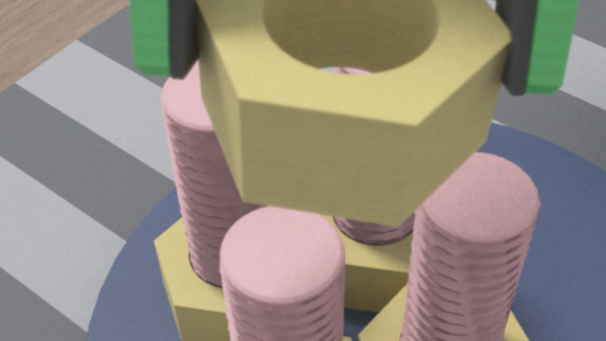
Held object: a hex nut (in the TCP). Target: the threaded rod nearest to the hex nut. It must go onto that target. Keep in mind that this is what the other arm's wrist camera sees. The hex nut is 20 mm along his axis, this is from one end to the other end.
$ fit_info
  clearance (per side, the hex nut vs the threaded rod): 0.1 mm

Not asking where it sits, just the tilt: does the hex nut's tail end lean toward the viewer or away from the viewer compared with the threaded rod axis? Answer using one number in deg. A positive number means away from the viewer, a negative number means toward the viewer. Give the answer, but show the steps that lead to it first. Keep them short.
If it were straight, the hex nut would be seen about 46° from end-on
It's seen about 45° from end-on
Its tail end leans 46 - 45 = 1° toward the viewer, so its bottom points away from the viewer
Answer: -1

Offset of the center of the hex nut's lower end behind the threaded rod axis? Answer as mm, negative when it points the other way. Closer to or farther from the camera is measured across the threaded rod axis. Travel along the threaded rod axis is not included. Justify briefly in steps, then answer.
Bottom at (341, 120), threaded rod at (281, 249)
Gap along the axis ≈ 35.4 mm
Pushed straight on, it lands at (339, 259)
Its miss has a component of 11.6 px toward the viewer
Scale that way ≈ 4.3 px/mm
Offset = 11.6 / 4.3 = 2.7 mm
Answer: -2.7

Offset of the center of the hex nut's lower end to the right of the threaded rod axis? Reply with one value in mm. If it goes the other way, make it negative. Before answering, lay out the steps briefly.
Bottom at (341, 120), threaded rod at (281, 249)
Gap along the axis ≈ 35.4 mm
Pushed straight on, it lands at (339, 259)
Its miss has a component of 57.1 px to the right
Scale that way ≈ 5.41 px/mm
Offset = 57.1 / 5.41 = 10.6 mm
Answer: 10.6
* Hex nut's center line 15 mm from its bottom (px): (348, 44)
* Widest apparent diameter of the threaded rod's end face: 116 px
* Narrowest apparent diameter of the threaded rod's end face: 92 px
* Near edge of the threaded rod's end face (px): (281, 297)
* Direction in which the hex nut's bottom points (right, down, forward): [-0.03, 0.63, 0.78]
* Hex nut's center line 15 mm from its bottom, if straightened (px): (342, 43)
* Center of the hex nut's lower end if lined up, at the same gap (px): (273, 109)
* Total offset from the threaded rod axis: 10.9 mm
